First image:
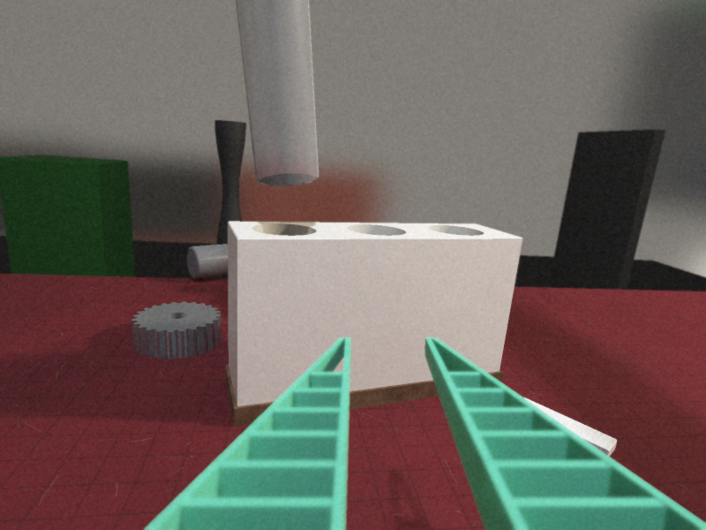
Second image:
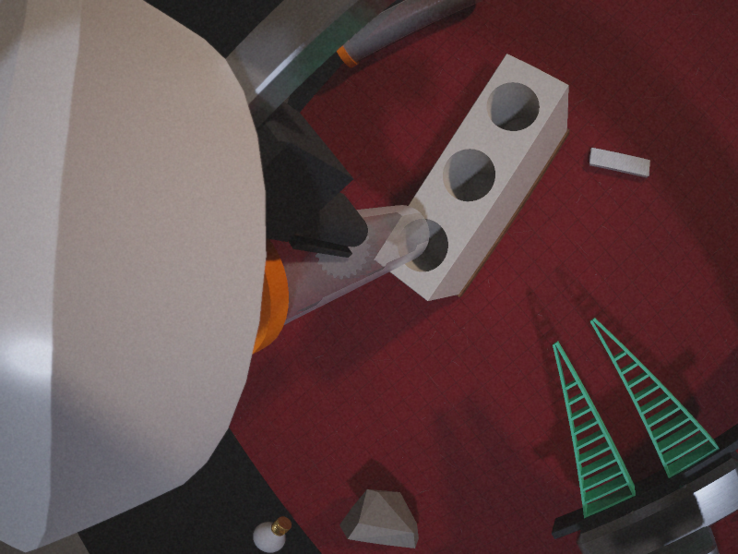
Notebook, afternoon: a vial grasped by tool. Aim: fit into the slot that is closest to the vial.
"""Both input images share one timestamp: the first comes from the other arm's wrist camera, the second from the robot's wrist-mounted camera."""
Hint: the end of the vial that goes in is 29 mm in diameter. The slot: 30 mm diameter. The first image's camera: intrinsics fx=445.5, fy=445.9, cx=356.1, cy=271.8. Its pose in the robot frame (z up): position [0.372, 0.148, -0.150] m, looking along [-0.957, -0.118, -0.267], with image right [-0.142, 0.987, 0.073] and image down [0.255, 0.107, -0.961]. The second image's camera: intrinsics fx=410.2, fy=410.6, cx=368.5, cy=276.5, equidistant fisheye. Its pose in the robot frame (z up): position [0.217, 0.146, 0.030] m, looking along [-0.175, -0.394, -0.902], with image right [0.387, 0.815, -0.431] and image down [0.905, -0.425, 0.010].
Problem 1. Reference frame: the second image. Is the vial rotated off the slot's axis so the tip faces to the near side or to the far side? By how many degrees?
Far side, 3°

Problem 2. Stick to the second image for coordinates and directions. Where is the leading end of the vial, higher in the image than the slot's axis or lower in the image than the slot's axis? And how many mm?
Higher, 3.9 mm

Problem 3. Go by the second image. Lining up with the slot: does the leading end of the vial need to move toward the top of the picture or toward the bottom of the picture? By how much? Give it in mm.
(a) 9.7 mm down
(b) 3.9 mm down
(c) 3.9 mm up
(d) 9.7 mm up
b

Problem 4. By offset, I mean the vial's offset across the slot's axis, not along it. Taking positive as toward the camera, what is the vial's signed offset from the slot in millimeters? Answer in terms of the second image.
-4.3 mm

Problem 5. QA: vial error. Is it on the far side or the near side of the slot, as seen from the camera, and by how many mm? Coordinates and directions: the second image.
Far side, 4.3 mm

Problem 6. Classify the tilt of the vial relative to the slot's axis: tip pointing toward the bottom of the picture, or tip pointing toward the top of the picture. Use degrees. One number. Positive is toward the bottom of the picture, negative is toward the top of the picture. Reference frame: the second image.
-10

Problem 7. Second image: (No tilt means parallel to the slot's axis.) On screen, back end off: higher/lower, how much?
Lower, 10°
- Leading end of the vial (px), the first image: [287, 179]
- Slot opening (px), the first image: [284, 229]
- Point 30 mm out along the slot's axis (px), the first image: [286, 163]
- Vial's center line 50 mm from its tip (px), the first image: [277, 60]
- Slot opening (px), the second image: [422, 245]
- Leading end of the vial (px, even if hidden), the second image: [402, 233]
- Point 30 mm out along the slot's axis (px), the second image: [403, 241]
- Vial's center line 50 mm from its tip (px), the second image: [360, 245]
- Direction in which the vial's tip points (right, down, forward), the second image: [0.41, -0.20, 0.89]
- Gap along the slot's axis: 22.5 mm
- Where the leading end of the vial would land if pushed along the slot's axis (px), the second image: [416, 236]
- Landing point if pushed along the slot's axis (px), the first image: [286, 227]

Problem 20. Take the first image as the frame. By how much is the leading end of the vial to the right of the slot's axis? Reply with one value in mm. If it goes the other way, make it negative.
0.8

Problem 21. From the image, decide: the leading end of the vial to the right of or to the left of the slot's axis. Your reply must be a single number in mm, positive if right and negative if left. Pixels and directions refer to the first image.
0.8
